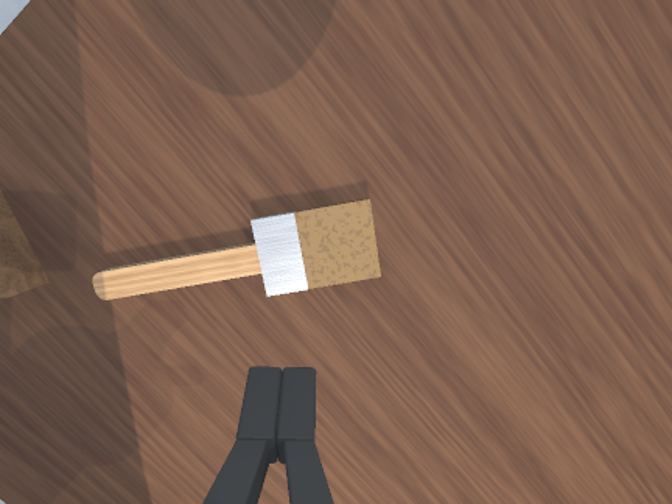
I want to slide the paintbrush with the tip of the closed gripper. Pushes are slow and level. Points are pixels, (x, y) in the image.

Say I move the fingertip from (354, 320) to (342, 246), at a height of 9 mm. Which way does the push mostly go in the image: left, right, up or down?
up

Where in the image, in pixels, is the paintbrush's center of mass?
(262, 256)

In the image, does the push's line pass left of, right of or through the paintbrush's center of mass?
Right of it

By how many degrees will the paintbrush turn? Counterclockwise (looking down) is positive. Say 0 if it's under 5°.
16
